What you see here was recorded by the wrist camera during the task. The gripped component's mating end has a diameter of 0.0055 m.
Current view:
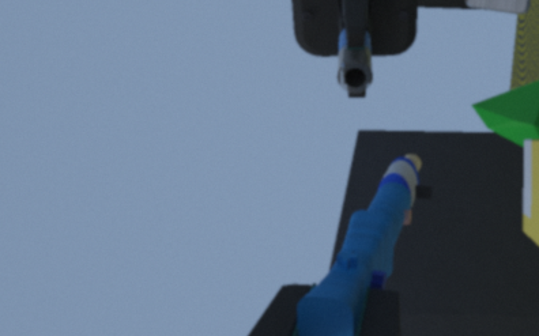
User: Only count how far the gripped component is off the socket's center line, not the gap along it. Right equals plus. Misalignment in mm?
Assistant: 14 mm

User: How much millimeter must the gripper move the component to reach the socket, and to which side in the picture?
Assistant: 14 mm to the left

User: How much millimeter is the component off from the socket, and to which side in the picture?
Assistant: 14 mm to the right

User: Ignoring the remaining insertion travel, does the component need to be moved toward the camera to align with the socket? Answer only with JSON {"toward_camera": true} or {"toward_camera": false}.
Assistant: {"toward_camera": true}

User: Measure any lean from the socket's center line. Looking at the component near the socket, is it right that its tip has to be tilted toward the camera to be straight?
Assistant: Yes

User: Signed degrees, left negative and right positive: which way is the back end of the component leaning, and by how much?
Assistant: -15°

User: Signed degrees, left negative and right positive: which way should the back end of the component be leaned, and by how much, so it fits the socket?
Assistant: +15°

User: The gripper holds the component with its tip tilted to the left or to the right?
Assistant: The tip is tilted to the right.
